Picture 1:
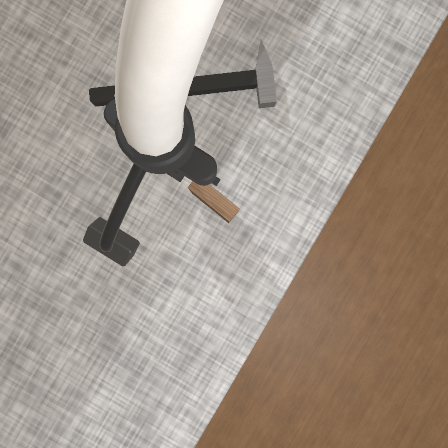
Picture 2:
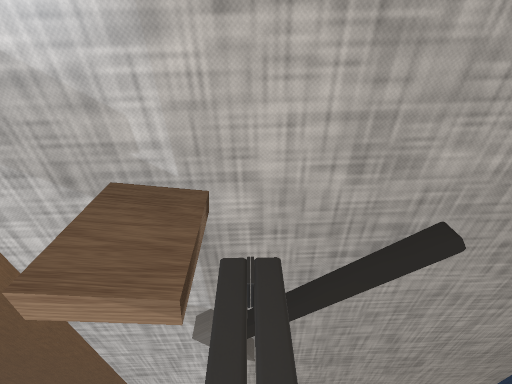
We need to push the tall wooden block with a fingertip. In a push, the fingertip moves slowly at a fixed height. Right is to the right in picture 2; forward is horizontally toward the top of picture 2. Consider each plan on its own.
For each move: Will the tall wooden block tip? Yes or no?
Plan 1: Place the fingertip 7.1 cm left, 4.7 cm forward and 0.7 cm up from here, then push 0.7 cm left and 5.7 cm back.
Yes
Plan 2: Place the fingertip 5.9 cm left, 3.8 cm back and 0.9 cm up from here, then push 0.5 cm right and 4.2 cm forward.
Yes
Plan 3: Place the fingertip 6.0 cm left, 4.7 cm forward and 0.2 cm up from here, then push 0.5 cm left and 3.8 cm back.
Yes
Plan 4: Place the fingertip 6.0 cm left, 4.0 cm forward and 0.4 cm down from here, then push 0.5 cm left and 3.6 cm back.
Yes
